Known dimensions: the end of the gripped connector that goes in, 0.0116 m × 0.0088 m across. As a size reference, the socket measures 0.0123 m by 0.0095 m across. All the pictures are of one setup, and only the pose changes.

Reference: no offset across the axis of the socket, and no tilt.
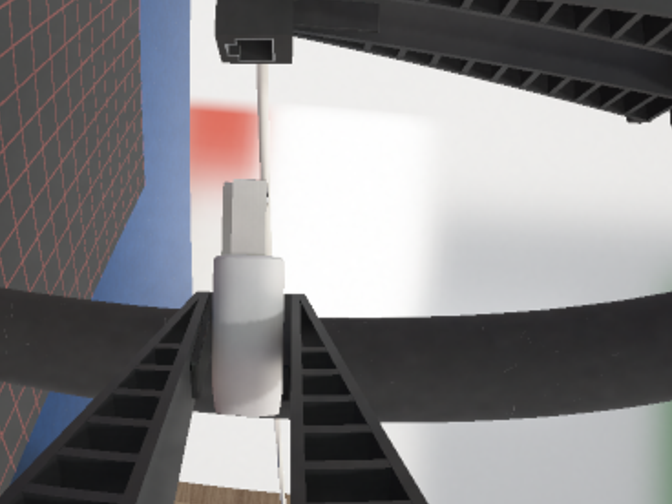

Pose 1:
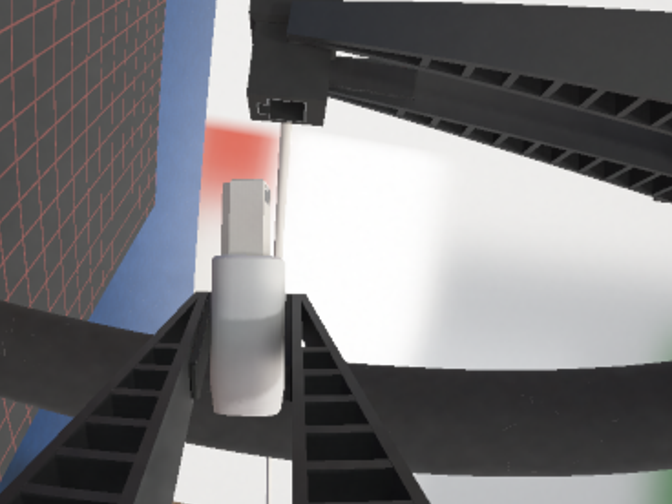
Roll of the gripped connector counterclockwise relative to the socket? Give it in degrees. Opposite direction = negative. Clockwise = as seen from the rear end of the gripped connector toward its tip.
5
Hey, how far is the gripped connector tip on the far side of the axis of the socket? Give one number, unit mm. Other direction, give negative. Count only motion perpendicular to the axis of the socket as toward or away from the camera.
1.0
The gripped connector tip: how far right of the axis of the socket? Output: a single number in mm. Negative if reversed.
-5.6
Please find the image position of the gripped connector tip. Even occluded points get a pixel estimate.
[251, 184]
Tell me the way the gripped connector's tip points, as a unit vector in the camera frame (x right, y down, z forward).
[0.01, -0.97, 0.25]
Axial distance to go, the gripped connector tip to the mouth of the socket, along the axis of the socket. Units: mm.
16.2 mm

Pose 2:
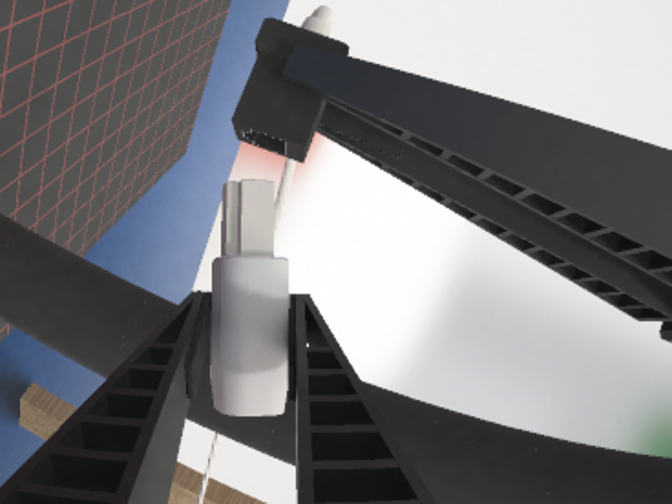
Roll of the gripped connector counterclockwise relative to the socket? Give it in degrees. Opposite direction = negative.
-18
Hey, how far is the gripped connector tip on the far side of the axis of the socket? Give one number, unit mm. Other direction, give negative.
-5.4
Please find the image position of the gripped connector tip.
[251, 184]
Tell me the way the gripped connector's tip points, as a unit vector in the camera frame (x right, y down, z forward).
[0.01, -0.97, 0.25]
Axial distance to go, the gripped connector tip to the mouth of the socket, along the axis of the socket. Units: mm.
10.6 mm

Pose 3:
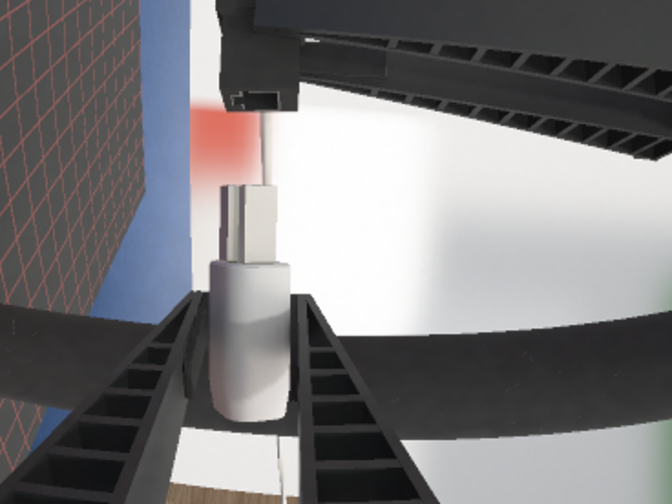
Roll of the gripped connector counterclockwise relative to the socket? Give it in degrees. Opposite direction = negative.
-25
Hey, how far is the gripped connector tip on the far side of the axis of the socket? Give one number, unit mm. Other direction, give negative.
-4.0
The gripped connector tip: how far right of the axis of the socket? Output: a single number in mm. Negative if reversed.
-1.6
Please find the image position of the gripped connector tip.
[250, 186]
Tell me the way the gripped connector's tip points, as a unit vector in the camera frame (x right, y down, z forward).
[0.01, -0.99, 0.12]
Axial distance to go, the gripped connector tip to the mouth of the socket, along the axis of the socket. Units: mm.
19.0 mm

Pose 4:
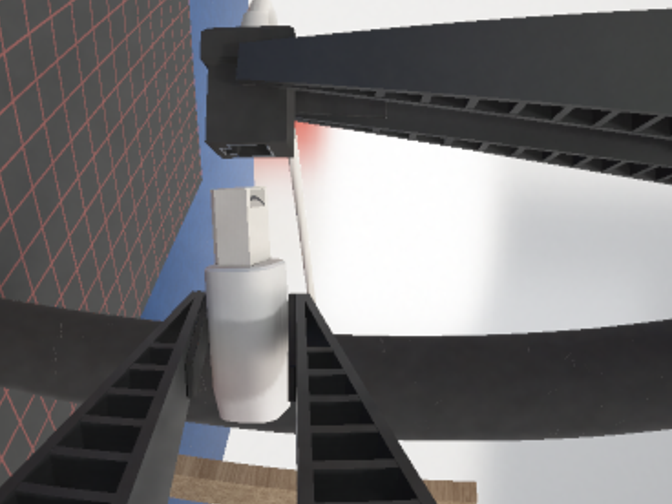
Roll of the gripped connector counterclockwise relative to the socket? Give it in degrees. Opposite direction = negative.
12
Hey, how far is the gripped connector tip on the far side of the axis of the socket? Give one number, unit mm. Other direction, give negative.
-5.1
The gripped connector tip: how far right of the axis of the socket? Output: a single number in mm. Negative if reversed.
-2.0
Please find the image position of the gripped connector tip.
[240, 187]
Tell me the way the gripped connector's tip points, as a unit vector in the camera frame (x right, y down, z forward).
[-0.06, -1.00, 0.07]
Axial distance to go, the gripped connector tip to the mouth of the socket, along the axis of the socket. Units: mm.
8.4 mm

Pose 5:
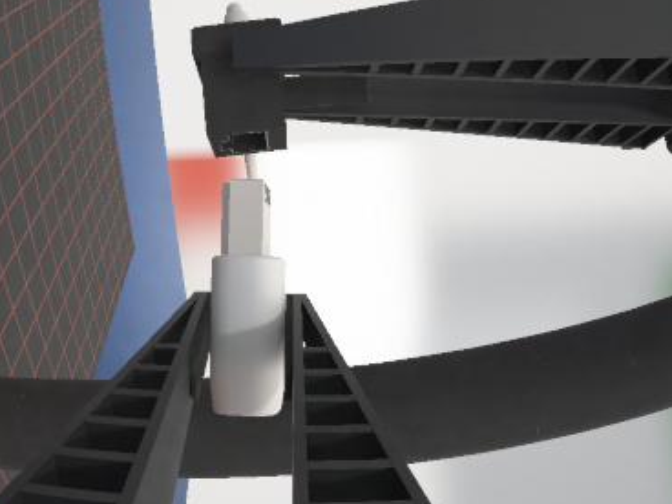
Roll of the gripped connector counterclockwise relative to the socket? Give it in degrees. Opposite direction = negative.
6
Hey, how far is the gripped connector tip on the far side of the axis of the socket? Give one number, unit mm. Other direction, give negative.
-1.6
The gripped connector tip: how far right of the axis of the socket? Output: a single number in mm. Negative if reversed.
-0.4
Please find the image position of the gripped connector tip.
[251, 184]
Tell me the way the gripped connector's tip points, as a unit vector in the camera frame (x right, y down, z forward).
[0.01, -0.97, 0.25]
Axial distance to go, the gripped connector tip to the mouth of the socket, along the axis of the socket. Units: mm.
9.5 mm

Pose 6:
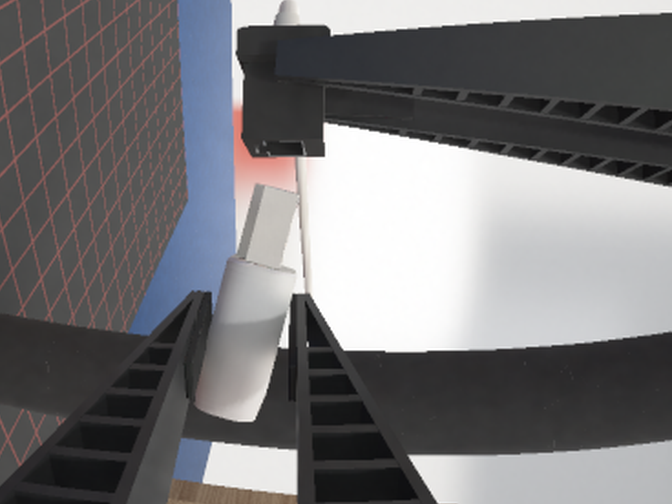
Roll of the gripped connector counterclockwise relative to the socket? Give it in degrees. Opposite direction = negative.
-4
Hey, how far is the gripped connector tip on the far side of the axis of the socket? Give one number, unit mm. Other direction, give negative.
-4.7
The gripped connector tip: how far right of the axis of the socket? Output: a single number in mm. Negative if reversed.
-0.3
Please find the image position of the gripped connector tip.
[283, 190]
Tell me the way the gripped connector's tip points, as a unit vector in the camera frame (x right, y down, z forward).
[0.25, -0.96, 0.11]
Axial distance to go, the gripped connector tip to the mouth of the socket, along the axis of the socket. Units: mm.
9.6 mm

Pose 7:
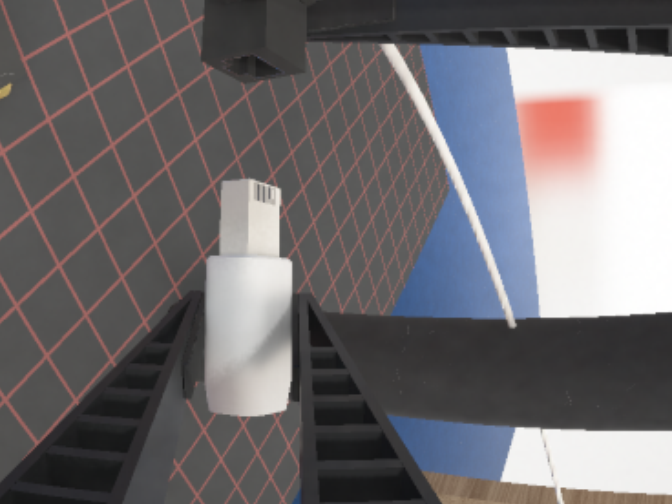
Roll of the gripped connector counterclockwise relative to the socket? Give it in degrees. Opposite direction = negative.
0
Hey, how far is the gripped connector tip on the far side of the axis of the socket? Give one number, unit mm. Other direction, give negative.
0.1
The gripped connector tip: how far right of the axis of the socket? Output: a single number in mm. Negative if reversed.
0.1
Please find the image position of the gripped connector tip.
[251, 184]
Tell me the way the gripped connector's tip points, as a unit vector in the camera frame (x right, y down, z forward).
[0.01, -0.97, 0.25]
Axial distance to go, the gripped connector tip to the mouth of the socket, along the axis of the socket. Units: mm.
25.4 mm
